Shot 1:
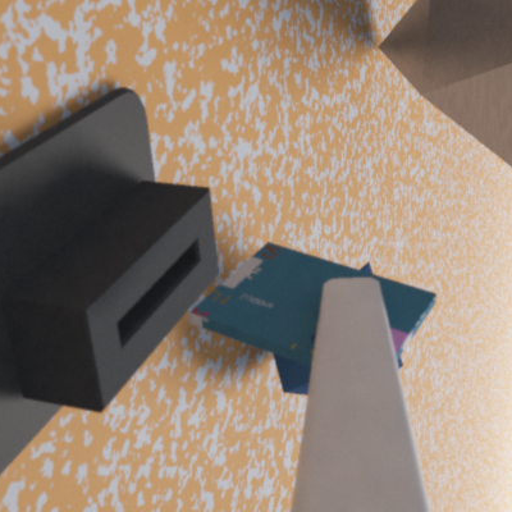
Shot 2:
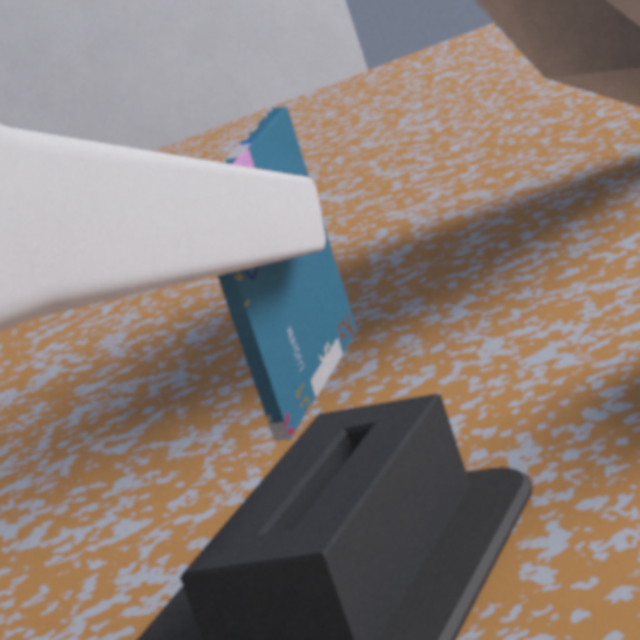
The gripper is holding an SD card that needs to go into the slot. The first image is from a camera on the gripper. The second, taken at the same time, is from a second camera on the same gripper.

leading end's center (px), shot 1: (230, 279)
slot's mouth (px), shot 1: (162, 289)
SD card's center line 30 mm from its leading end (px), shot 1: (397, 334)
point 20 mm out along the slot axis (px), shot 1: (277, 305)
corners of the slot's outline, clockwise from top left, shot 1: (196, 241), (199, 259), (122, 344), (119, 323)
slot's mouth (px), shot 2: (319, 475)
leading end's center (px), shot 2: (318, 384)
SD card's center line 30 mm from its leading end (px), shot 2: (246, 164)
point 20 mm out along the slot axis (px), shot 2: (266, 324)
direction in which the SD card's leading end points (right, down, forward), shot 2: [0.21, 0.89, 0.40]
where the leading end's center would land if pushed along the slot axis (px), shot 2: (341, 451)
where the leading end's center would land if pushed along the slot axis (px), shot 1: (180, 272)
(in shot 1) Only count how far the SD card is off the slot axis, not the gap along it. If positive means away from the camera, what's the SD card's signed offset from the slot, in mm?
+5 mm
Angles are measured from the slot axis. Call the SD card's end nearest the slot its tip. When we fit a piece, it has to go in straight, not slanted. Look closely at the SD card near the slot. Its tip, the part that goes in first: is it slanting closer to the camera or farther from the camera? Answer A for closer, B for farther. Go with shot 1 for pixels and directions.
B
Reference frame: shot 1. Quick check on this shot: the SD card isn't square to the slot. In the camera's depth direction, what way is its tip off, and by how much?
Away from the camera, 4°
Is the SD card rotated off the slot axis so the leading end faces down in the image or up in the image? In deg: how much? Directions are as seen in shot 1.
up, 9°
